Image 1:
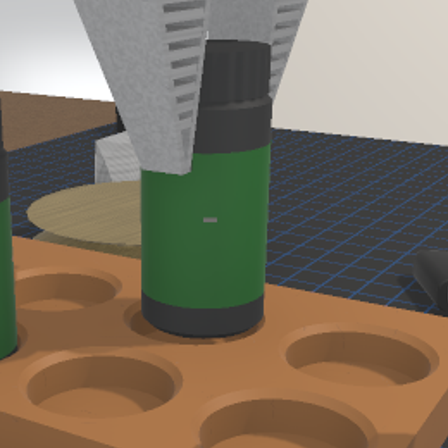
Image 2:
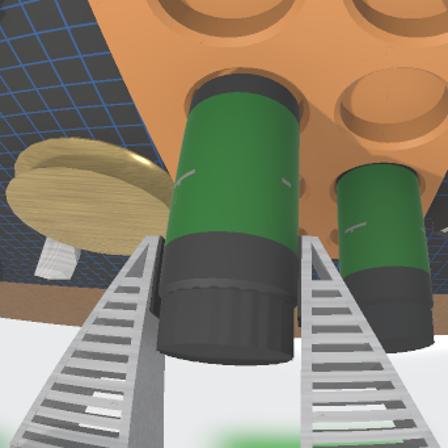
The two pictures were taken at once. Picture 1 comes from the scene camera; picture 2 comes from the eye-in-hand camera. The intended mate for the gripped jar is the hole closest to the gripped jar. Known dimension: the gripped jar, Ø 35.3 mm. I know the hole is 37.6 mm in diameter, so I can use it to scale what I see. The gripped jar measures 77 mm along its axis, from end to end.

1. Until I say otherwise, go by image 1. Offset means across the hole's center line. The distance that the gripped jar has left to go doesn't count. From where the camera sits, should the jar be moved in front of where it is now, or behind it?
behind

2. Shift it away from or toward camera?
Away

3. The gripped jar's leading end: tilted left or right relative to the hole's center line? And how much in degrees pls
0.0°

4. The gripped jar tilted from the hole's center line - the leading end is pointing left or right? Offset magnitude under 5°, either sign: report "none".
none
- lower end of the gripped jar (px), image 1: [202, 317]
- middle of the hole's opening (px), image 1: [193, 316]
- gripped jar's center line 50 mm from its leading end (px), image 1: [205, 148]
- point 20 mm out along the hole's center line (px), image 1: [194, 251]
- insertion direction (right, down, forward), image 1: [0.02, 0.94, 0.34]
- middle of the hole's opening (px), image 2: [246, 113]
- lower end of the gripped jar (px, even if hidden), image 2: [245, 108]
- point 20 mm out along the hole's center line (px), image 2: [241, 163]
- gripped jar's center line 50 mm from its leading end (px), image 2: [231, 252]
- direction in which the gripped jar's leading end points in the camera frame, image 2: [0.00, -0.90, 0.44]
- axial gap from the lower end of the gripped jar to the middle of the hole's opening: 0.1 mm
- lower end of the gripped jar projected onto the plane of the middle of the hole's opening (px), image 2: [245, 108]
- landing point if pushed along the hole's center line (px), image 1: [202, 318]
